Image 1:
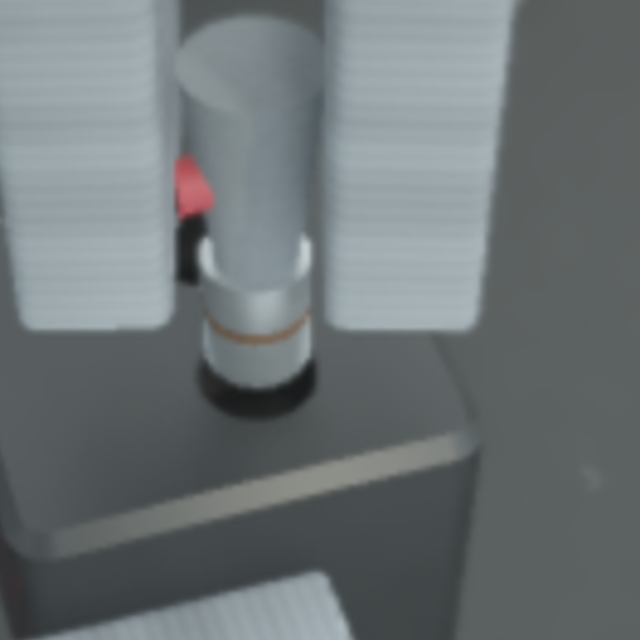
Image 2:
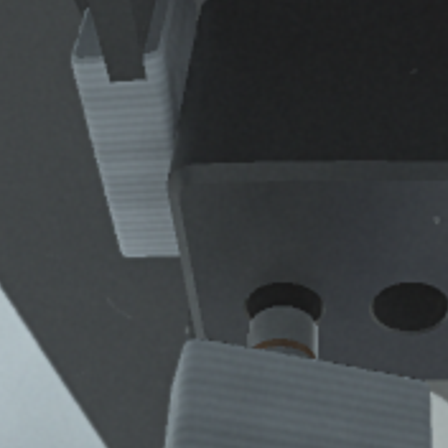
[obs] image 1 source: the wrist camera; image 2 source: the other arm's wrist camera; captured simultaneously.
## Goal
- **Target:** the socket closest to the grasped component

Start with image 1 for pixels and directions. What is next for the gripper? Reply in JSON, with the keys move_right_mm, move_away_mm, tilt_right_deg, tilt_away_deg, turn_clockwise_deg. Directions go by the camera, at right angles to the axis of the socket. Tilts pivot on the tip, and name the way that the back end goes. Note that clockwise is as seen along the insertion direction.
{"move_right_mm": 0.0, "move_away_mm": 0.0, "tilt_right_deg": 0, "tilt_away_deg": 0, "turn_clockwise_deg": 0}
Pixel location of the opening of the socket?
(257, 373)
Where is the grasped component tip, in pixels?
(257, 349)
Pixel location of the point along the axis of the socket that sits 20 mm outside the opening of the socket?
(255, 192)
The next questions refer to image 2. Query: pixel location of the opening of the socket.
(284, 309)
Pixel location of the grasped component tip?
(283, 327)
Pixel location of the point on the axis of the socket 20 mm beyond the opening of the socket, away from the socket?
(277, 446)
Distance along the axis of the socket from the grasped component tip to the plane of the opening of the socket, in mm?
2.8 mm
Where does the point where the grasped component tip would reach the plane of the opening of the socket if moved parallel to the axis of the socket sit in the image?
(284, 309)
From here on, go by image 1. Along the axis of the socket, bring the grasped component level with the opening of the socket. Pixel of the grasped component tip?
(257, 373)
